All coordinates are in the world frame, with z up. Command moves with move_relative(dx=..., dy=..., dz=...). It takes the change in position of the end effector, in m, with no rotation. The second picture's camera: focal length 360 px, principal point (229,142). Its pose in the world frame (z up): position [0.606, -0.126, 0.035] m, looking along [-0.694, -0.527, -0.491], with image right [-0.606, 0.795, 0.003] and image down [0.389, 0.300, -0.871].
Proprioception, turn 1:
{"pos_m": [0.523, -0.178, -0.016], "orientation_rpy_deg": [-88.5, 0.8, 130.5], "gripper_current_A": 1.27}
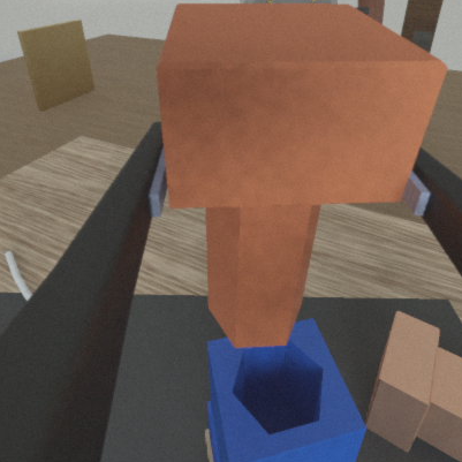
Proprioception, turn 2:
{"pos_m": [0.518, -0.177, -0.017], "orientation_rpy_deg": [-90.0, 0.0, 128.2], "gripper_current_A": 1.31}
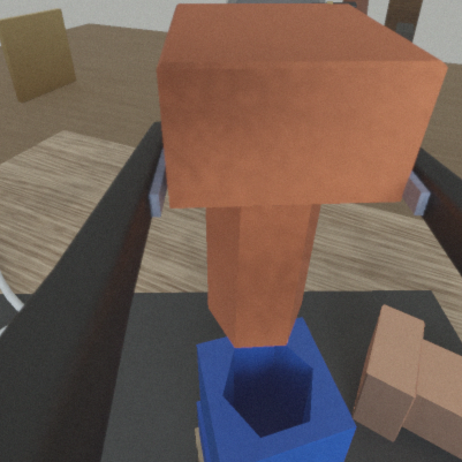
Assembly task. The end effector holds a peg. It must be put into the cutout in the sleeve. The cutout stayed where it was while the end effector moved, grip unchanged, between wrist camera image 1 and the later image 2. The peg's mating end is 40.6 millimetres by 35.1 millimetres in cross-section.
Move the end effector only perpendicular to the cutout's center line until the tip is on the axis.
move_relative(dx=0.008, dy=0.014, dz=0.000)
